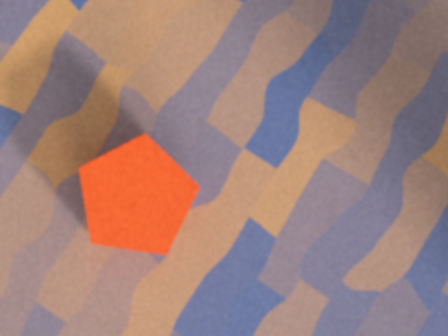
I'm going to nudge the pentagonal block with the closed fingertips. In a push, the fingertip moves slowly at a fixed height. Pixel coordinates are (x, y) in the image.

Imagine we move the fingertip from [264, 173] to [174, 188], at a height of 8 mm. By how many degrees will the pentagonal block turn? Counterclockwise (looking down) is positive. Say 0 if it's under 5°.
0
